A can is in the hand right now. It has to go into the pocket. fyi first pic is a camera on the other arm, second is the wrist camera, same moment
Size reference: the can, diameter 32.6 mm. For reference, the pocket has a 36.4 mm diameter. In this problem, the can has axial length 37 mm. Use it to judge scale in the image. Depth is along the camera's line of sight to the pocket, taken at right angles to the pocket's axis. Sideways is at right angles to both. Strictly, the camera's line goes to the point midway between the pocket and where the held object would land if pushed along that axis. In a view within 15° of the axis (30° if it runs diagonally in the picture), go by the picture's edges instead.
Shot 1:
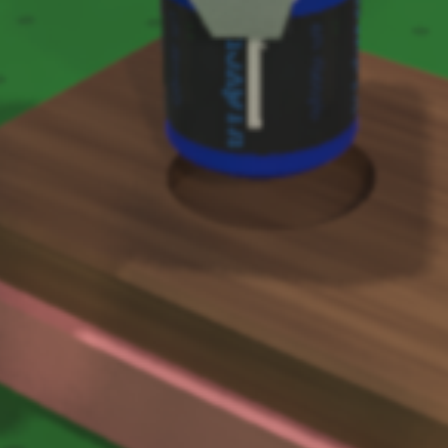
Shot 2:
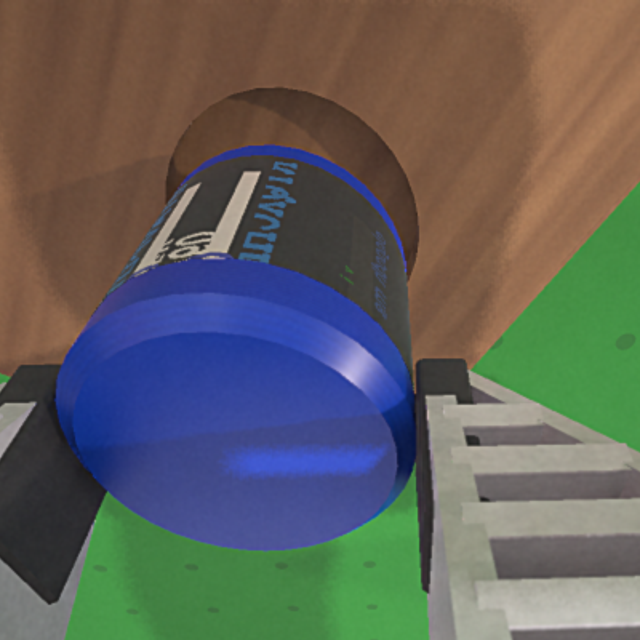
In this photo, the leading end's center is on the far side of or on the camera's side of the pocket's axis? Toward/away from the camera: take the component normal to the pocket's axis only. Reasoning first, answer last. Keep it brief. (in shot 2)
Shot 2: leading end at (290, 270), pocket at (296, 235)
Shot 1: leading end at (261, 135), pocket at (271, 174)
Let g be the gap along the axis, d the offset away from shot 2's camera, and s the offset to the right in shot 2
s ≈ 0.3 mm
In shot 2 it looks 4.7 mm out along the axis: 0.43 g + 0.9 d = 4.7
In shot 1 it looks 6.6 mm out along the axis: 0.86 g + 0.22 d - 0.46 s = 6.6
Solving: g = 7.4 mm, d = 1.7 mm
Final answer: Far side
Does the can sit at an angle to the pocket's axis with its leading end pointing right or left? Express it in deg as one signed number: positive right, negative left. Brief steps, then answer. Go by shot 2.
Leading end at (290, 270)
30 mm back along its center line: (256, 411)
If it were straight, that would be at (255, 412)
The difference has a component of 1.3 px right
At about 10.2 px/mm, that's 1.3 / 10.2 = 0.1 mm
Its back end leans asin(0.1 / 30) = 0° that way
Final answer: 0
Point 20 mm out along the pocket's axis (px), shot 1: (270, 71)
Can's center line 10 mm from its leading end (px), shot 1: (260, 84)
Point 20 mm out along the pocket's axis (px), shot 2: (278, 307)
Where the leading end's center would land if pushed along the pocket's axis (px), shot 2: (295, 246)
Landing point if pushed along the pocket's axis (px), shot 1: (261, 173)
